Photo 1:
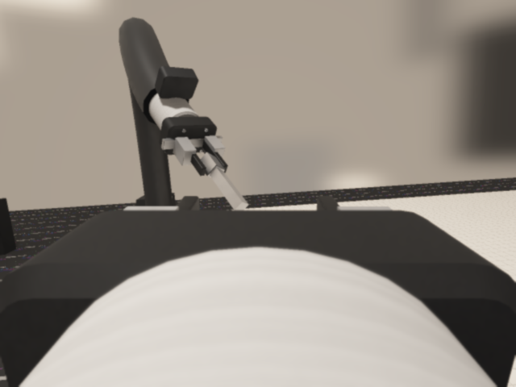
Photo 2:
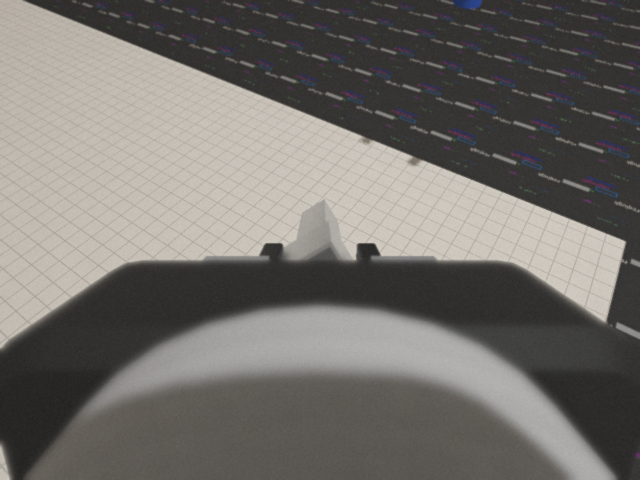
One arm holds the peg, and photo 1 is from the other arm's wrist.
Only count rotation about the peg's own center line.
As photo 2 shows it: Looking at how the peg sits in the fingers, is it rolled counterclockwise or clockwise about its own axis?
Counterclockwise

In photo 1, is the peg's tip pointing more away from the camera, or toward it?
Toward
